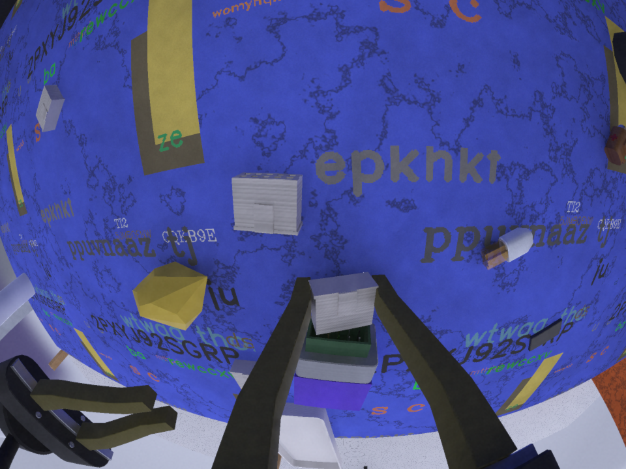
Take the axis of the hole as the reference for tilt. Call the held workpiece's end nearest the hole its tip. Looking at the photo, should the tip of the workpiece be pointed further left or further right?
It should be pointed further left.
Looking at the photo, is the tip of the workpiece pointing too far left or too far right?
It's pointing too far right.
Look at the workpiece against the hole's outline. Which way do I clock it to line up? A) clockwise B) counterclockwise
A
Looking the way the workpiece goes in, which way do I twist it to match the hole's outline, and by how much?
Clockwise, 18°
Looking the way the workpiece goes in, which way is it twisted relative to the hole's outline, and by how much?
Counterclockwise, 18°
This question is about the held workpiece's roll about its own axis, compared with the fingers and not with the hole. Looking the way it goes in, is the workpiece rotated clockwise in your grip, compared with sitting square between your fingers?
No
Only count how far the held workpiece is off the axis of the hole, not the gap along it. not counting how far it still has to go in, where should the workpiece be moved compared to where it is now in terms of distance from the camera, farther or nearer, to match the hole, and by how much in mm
nearer, 5 mm
